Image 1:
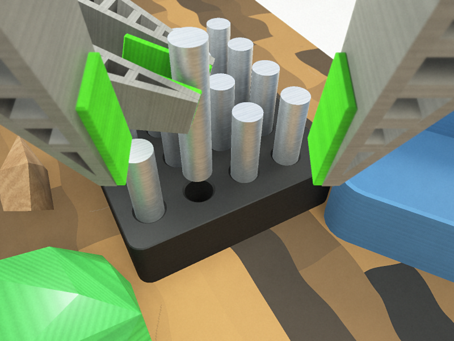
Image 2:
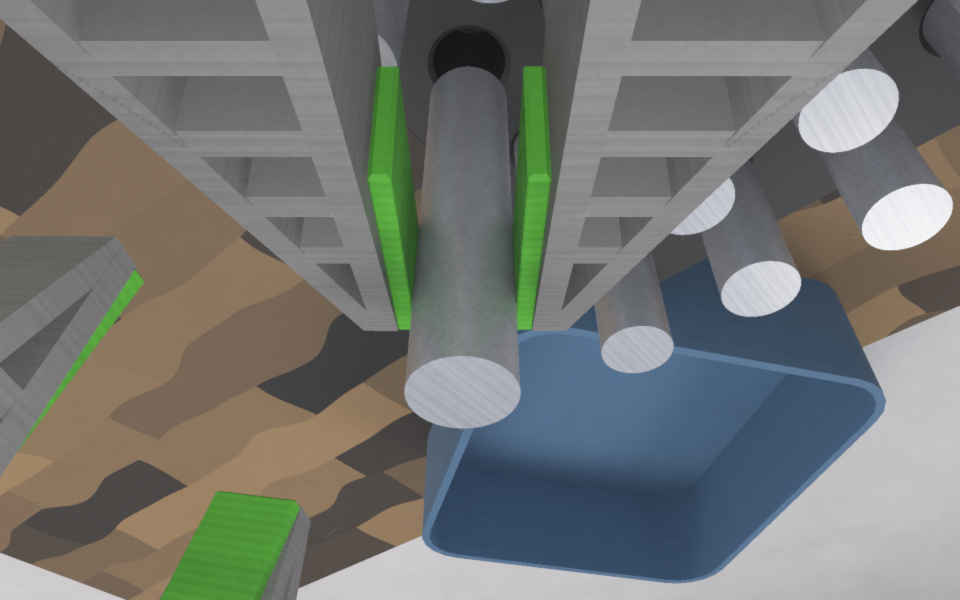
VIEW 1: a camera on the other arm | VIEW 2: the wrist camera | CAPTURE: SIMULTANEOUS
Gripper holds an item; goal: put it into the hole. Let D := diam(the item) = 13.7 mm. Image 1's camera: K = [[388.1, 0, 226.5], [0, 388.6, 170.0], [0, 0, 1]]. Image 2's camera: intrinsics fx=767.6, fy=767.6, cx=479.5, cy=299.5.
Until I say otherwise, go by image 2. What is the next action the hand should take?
It's lined up and straight, so push it straight in.
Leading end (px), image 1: x=197, y=170
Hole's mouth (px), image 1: x=198, y=189
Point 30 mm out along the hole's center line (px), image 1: x=195, y=144
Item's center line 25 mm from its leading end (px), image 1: x=194, y=129
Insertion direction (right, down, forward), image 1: [-0.01, 0.67, 0.74]
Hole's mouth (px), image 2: x=469, y=65
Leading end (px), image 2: x=468, y=101
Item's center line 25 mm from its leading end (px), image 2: x=466, y=186
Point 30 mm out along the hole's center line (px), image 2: x=467, y=155
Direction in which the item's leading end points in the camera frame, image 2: [0.00, -0.71, 0.71]
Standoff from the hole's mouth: 13.5 mm
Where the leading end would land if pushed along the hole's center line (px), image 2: x=469, y=65
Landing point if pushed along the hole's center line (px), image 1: x=198, y=189
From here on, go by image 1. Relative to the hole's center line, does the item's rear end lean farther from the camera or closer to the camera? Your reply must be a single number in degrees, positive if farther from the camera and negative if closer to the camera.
0.0
